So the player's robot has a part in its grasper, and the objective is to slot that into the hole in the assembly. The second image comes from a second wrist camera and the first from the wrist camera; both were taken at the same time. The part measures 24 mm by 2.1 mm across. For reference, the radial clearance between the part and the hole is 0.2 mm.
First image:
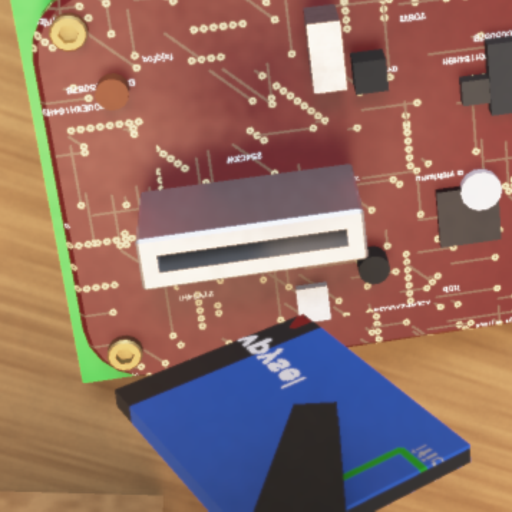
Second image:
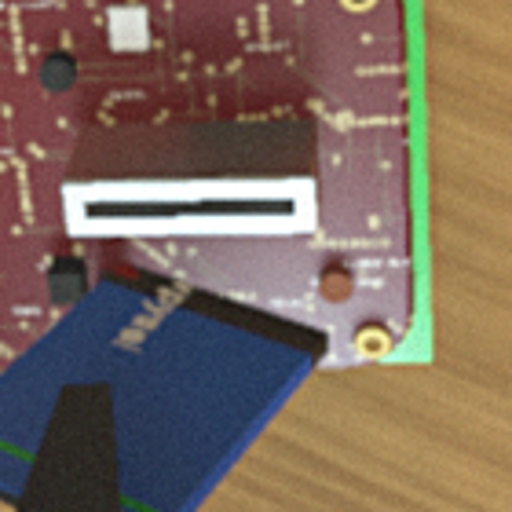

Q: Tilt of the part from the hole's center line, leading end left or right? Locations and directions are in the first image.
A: Left

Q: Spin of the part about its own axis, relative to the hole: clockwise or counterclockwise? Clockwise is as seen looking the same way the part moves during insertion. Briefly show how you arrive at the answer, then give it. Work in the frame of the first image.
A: Across its leading end, its midline runs from (114, 397) to (303, 320)
Matched to the hole, that would run from (115, 400) to (302, 317)
So it's rolled about 2° clockwise
Answer: Clockwise

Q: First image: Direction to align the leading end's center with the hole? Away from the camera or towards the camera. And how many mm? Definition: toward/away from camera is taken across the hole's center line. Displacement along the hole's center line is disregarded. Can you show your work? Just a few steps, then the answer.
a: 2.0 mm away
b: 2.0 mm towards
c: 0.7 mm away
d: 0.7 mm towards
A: The first image: leading end at (213, 357), hole at (253, 250)
The second image: leading end at (224, 302), hole at (188, 208)
Let g be the gap along the axis, d the offset away from the first image's camera, and s the offset to the right in the first image
s ≈ -5.4 mm
In the first image it looks 11.4 mm out along the axis: 0.49 g + 0.87 d + 0.03 s = 11.4
In the second image it looks 8.5 mm out along the axis: 0.54 g - 0.84 d + 0.12 s = 8.5
Solving: g = 20.0 mm, d = 2.0 mm
Answer: b

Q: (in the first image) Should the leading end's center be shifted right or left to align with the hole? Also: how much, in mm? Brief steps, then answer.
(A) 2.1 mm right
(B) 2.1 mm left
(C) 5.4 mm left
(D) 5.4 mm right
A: Leading end at (213, 357), hole at (253, 250)
Gap along the axis ≈ 20.1 mm
Pushed straight in, it lands at (212, 267)
Its miss has a component of 42.2 px left
Scale that way ≈ 7.87 px/mm
Offset = 42.2 / 7.87 = 5.4 mm
Answer: D

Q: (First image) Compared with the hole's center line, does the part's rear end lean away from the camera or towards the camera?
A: Towards
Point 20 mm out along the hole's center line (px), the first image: (259, 337)
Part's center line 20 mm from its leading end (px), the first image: (305, 443)
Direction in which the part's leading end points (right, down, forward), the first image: [-0.57, -0.22, 0.79]
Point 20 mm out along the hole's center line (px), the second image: (171, 314)
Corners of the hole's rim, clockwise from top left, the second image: (82, 200), (296, 196), (297, 216), (84, 219)
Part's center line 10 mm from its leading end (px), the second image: (169, 358)
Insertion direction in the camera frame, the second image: [0.11, -0.36, 0.93]
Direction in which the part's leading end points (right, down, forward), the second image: [0.55, -0.34, 0.76]
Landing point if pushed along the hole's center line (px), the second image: (236, 196)
